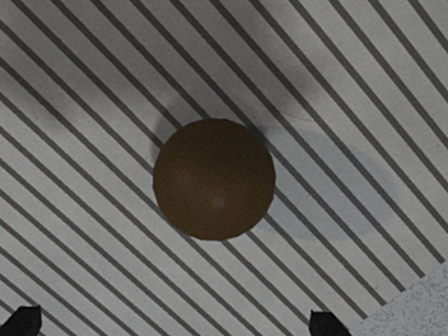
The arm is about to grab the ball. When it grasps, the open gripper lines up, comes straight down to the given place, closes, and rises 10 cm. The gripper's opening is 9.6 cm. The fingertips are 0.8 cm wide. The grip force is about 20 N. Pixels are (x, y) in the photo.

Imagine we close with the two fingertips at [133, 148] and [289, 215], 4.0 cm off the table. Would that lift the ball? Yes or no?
Yes
